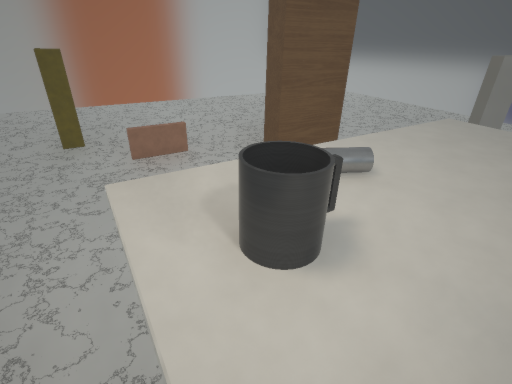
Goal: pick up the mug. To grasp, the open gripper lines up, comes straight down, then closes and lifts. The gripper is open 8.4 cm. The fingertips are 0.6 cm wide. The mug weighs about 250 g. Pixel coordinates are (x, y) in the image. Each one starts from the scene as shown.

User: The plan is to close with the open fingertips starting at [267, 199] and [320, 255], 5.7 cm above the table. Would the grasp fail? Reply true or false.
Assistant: false

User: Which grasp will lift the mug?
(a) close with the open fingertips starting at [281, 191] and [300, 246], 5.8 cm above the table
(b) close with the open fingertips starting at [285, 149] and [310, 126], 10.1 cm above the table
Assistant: (a)

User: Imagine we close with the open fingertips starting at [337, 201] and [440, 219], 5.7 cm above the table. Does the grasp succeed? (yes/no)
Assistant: no

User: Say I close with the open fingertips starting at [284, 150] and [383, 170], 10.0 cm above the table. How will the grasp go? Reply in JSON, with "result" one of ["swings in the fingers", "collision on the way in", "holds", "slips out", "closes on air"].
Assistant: {"result": "closes on air"}

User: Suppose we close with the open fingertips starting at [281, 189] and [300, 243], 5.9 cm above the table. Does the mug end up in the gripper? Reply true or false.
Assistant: true

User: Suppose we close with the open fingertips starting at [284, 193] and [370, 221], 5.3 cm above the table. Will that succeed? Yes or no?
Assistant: Yes
